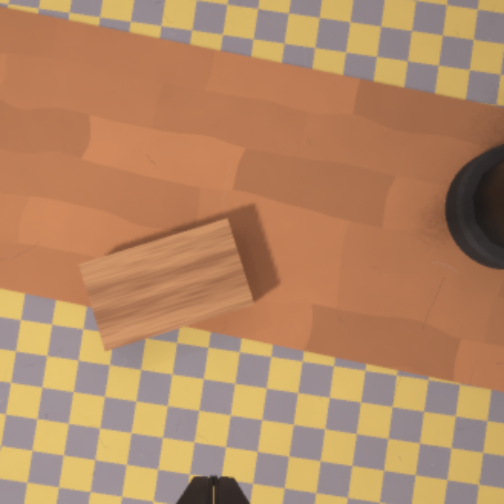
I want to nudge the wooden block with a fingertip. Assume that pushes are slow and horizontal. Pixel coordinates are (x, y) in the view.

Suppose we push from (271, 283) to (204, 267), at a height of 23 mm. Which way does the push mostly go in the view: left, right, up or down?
left

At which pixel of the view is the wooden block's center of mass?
(168, 285)

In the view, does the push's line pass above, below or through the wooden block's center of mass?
Above it

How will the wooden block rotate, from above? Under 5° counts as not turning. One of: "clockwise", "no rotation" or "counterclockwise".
counterclockwise
